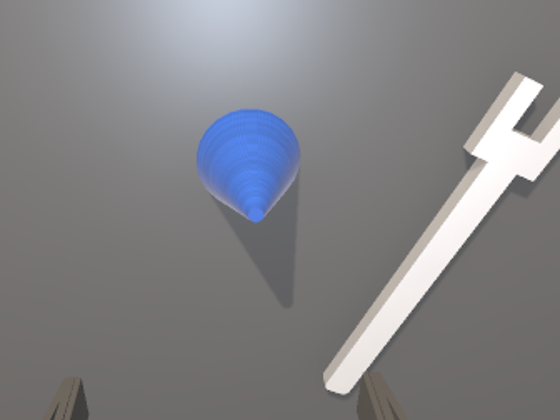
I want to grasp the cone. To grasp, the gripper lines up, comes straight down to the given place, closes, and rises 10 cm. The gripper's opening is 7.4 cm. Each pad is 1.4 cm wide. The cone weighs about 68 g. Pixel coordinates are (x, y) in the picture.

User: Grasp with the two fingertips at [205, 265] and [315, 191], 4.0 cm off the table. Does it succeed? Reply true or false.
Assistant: false
